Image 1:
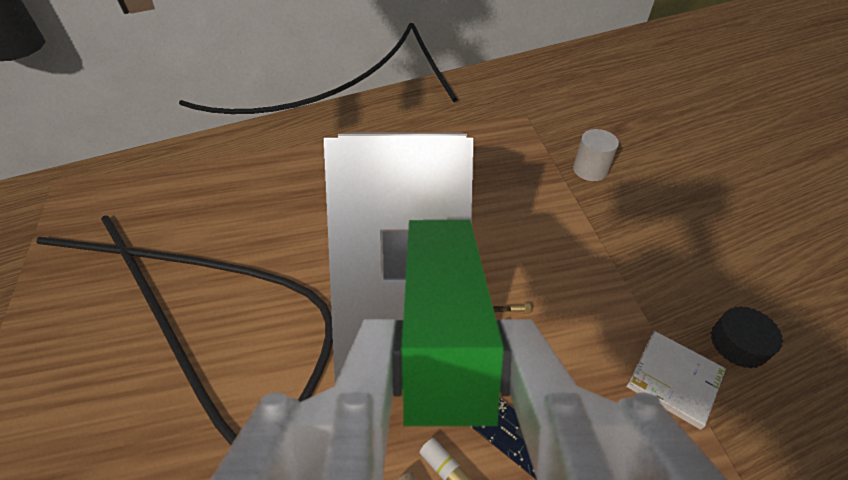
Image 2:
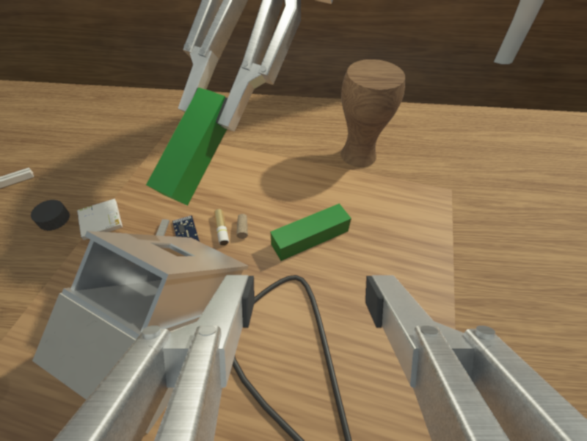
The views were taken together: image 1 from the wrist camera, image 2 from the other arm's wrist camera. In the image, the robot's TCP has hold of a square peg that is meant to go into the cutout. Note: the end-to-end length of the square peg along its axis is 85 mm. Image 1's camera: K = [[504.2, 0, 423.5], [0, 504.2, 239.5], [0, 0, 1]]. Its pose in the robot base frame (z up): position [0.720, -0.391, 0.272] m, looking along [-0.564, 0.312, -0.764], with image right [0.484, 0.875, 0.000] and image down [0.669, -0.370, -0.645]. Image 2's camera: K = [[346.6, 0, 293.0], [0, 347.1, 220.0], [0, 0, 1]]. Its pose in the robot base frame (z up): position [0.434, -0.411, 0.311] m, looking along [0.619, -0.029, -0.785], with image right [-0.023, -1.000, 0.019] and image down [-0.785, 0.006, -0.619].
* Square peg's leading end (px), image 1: (439, 247)
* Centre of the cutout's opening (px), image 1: (407, 256)
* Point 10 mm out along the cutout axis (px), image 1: (407, 262)
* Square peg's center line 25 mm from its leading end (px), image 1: (441, 276)
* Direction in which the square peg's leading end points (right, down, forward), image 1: [-0.01, -0.39, 0.92]
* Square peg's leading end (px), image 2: (167, 195)
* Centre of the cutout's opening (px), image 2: (173, 249)
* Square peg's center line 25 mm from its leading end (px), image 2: (182, 166)
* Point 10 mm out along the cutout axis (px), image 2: (178, 237)
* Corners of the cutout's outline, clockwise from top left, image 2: (151, 243), (170, 243), (194, 255), (176, 256)
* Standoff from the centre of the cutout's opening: 38 mm
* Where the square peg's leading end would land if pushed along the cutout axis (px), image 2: (148, 242)
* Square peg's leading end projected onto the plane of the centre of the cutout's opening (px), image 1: (436, 228)
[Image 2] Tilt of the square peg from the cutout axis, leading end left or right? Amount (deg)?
5° left
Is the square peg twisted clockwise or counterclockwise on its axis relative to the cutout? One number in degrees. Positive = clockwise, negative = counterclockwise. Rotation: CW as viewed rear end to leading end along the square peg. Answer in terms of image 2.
0
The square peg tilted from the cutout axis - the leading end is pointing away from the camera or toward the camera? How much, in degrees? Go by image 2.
9° toward
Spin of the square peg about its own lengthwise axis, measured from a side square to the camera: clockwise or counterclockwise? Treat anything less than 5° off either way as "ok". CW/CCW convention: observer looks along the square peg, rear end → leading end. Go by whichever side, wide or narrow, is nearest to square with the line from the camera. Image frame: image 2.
Clockwise
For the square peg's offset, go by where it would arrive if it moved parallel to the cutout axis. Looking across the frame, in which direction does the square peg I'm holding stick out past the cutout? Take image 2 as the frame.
To the left.
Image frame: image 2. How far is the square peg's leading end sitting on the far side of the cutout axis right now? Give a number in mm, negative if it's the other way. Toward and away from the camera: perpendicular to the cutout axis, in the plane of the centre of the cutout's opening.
-4
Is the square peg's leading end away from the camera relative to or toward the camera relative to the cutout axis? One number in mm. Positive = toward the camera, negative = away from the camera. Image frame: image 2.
+4
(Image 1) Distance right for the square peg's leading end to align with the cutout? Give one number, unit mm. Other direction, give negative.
-14
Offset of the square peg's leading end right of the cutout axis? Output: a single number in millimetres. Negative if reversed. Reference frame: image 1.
+14
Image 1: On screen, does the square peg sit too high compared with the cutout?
Yes
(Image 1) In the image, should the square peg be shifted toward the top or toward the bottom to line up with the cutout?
Toward the bottom
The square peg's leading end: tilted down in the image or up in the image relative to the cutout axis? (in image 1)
Up
